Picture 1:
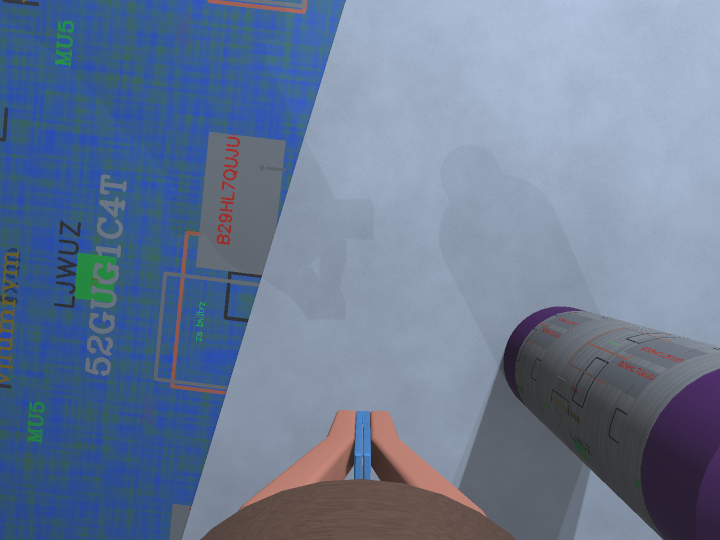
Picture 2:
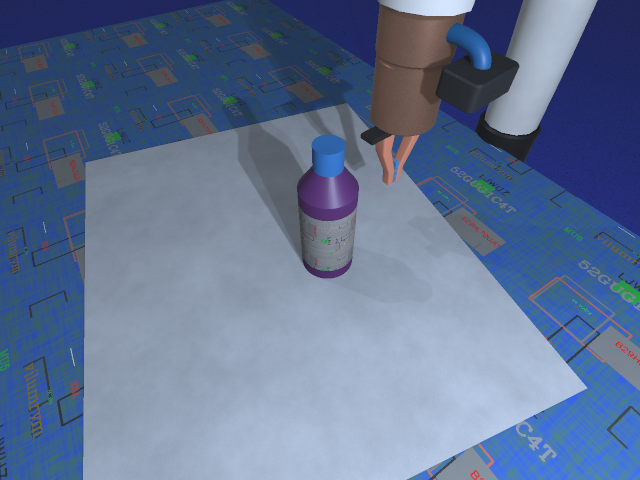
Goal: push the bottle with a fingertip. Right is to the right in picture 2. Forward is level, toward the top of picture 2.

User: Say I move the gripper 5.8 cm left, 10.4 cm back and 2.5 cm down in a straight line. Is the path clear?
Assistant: No.
